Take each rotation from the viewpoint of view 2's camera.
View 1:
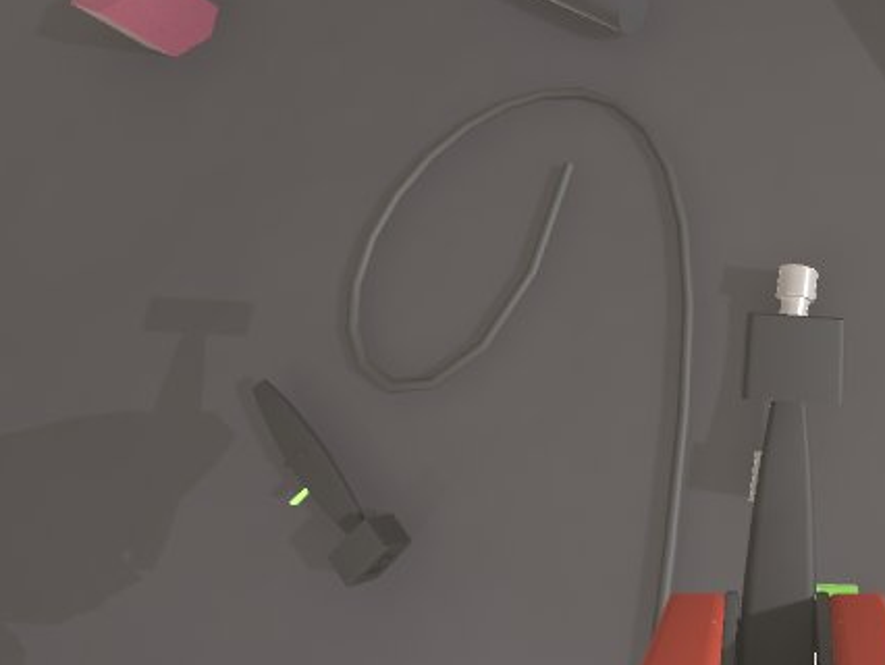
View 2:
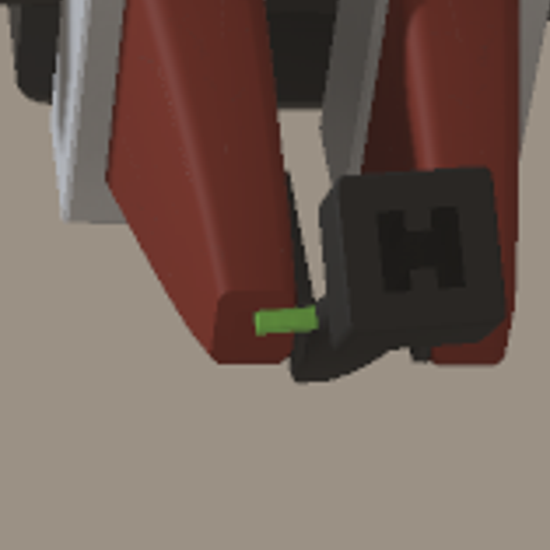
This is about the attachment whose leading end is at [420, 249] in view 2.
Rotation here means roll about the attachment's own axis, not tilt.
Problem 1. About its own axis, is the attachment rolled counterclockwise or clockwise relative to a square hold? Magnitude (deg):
Counterclockwise, 4.7°
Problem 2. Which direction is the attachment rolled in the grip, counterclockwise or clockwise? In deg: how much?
Counterclockwise, 4.7°
